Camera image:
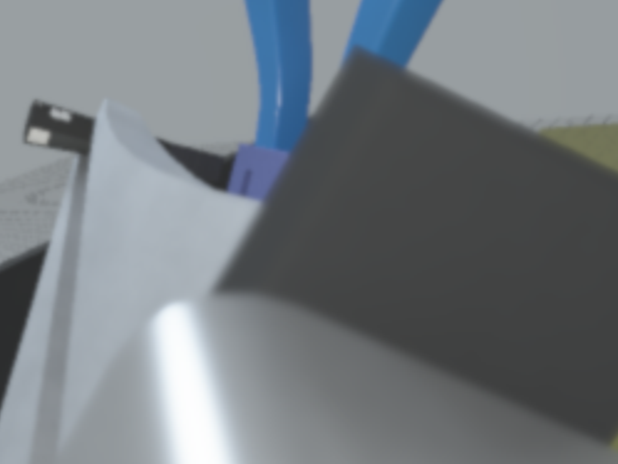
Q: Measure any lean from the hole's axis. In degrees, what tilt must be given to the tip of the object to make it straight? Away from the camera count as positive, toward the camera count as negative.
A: +16°

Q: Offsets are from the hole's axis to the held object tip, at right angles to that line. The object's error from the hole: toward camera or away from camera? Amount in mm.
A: Away from camera, 2.0 mm.

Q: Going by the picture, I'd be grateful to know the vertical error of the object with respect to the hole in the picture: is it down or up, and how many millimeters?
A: Up, 1.9 mm

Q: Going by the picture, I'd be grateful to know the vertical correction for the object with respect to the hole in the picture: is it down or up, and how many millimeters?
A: Down, 1.9 mm

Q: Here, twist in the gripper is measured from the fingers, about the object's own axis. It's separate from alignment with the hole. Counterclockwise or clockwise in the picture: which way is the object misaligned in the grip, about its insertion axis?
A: counterclockwise

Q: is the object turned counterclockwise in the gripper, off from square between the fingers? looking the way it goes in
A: yes
